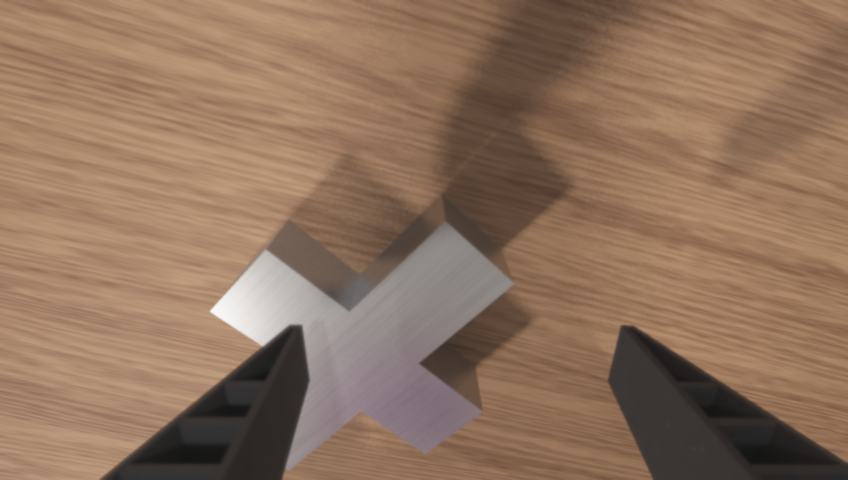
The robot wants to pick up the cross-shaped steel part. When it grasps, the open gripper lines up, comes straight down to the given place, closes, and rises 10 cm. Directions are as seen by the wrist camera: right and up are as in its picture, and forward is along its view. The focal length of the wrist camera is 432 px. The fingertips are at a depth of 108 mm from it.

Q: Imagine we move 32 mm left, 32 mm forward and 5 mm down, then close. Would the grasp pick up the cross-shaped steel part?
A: Yes

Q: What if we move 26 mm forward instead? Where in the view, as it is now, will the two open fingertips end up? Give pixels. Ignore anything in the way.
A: [328, 331] and [577, 332]

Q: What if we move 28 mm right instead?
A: [418, 353] and [725, 353]

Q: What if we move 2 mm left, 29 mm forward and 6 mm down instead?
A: [326, 349] and [568, 349]

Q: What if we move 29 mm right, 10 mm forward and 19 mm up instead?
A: [420, 273] and [701, 274]

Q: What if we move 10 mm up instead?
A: [304, 313] and [612, 314]

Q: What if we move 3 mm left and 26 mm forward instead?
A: [318, 330] and [565, 331]

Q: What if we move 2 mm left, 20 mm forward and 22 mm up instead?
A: [319, 261] and [578, 262]
